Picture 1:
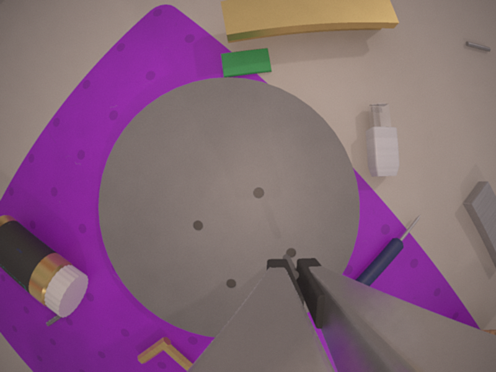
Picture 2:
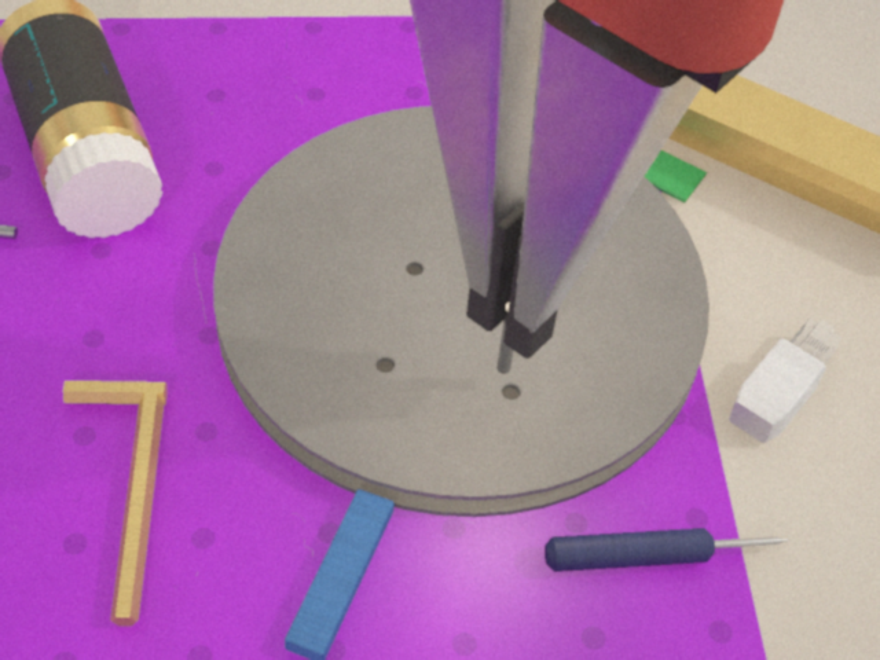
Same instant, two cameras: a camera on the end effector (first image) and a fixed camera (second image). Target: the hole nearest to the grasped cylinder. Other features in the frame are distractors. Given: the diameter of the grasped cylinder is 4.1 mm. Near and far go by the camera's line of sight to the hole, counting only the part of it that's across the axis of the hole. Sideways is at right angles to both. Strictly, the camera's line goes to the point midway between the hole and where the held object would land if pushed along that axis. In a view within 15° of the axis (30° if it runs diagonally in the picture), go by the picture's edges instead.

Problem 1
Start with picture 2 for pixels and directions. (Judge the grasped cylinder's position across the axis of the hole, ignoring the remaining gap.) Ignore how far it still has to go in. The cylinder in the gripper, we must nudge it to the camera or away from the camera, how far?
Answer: To the camera, 1.6 mm.

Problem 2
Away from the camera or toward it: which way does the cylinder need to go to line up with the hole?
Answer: toward

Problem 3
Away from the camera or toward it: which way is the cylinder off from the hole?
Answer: away

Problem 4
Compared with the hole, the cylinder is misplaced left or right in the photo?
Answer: Left

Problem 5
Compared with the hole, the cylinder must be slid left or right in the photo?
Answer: Right
